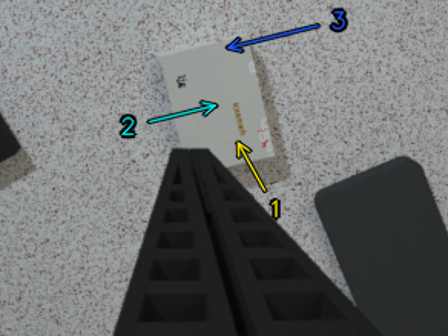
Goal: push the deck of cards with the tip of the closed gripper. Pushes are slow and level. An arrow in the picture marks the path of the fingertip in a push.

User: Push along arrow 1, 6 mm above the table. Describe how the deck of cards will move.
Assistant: It slides along with almost no turn.
